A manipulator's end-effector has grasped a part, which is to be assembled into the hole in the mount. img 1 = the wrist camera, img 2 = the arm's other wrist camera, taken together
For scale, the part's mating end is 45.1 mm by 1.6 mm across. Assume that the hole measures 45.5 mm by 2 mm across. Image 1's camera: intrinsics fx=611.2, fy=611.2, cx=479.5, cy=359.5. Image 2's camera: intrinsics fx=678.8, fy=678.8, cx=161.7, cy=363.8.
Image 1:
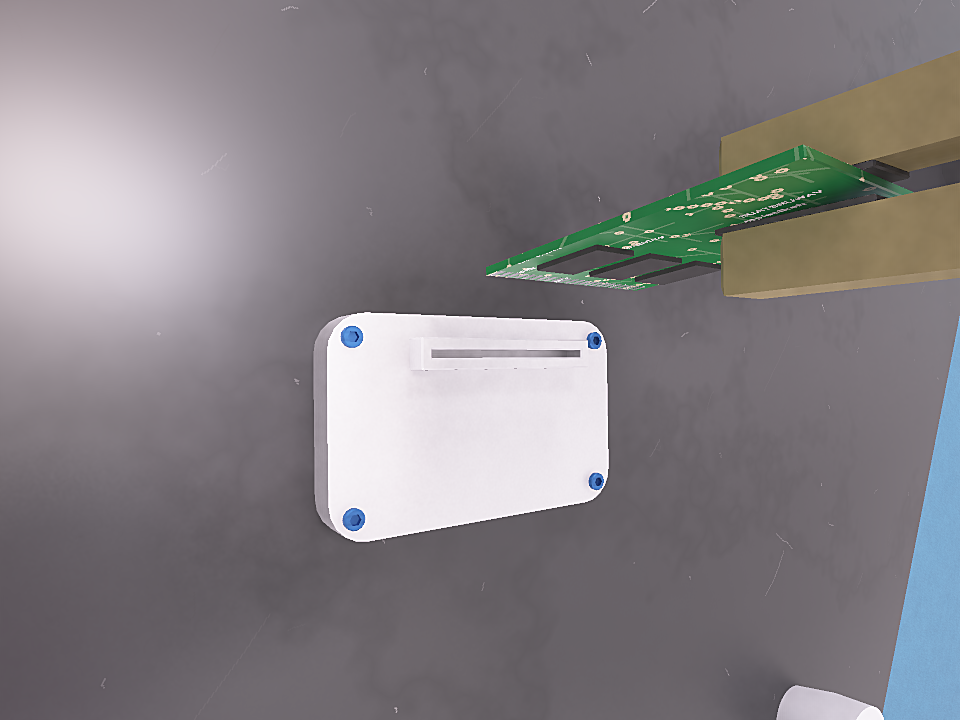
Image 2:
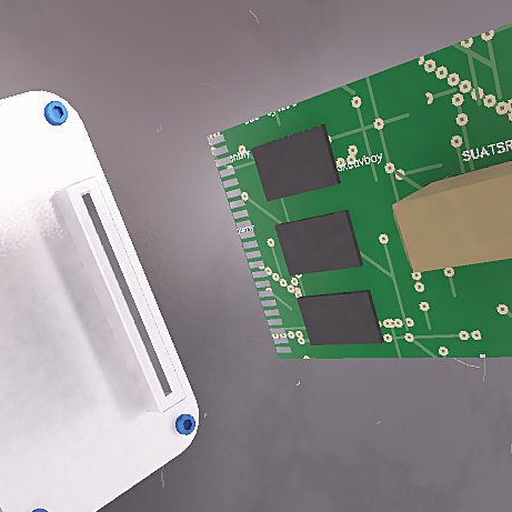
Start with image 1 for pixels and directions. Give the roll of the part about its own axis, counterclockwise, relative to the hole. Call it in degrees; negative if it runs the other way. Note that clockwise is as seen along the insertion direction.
0
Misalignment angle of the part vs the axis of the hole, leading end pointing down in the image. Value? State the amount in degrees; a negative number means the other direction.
+5
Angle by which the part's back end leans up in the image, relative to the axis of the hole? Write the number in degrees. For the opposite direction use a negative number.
+5
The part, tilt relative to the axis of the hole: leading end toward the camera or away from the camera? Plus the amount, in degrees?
toward, 4°
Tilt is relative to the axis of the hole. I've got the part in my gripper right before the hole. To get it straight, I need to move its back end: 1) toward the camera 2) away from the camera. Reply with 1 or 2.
1
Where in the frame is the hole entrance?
[513, 353]
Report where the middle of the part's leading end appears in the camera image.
[568, 280]
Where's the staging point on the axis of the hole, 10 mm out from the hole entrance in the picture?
[538, 352]
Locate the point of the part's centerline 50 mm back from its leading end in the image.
[801, 209]
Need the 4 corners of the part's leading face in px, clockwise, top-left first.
[486, 267], [634, 284], [634, 290], [487, 275]
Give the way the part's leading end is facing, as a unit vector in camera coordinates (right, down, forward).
[-0.59, 0.11, 0.80]
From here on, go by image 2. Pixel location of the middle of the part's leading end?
[246, 251]
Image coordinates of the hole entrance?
[130, 297]
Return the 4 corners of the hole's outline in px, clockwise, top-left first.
[82, 195], [90, 192], [173, 392], [167, 396]
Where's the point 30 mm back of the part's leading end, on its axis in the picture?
[385, 227]
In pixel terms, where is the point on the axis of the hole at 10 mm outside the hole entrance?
[155, 293]
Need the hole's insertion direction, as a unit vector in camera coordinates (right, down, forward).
[-0.55, 0.01, 0.84]
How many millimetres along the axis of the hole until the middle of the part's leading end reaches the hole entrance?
21.6 mm
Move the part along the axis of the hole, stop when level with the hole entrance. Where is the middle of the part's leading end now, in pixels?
[182, 266]
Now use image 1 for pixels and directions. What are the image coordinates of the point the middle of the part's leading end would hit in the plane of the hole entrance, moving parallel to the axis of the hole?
[509, 291]
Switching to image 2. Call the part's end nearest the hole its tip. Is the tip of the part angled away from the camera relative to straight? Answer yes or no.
no
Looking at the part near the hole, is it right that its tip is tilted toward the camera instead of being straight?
Yes
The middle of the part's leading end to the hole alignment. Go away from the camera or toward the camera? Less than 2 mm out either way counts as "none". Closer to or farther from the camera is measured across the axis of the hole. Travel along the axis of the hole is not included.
toward
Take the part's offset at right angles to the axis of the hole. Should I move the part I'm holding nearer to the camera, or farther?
I should move it nearer.
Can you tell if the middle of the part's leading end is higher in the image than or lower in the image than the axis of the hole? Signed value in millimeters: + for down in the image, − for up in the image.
-4.3
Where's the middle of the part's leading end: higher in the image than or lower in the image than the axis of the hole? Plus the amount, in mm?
higher, 4.3 mm
